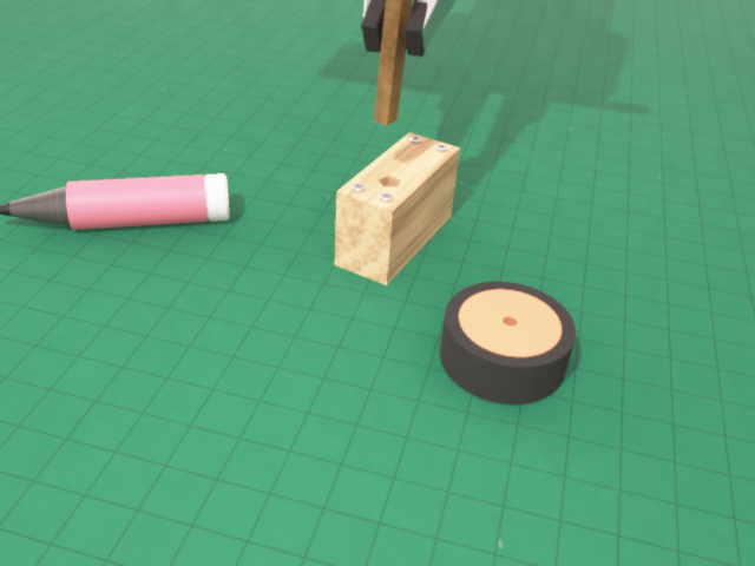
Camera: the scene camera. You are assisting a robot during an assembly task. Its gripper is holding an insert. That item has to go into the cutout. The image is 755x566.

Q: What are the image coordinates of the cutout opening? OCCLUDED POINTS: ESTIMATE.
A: [390, 181]
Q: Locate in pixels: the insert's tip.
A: [384, 118]
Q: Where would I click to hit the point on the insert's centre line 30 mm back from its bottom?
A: [393, 37]
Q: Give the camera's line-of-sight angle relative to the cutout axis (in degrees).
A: 60°
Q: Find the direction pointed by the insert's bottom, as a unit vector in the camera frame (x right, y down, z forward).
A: [-0.09, 0.70, 0.70]
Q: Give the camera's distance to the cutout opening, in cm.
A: 28.0 cm
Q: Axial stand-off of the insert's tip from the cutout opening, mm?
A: 23 mm
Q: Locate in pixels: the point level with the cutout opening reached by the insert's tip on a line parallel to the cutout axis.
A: [380, 177]
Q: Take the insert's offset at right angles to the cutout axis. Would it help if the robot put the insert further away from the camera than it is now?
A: No
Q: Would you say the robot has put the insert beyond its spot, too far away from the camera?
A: Yes
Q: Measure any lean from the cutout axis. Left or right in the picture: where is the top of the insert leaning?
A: Right
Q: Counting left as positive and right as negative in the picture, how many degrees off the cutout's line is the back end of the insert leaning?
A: -2°
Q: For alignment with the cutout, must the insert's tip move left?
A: no
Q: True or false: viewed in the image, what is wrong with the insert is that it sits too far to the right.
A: False
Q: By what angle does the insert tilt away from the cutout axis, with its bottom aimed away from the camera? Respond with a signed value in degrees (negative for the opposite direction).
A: 7
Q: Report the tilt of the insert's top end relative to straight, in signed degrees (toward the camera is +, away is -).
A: +7°
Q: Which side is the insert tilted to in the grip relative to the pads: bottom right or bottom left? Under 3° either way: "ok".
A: left
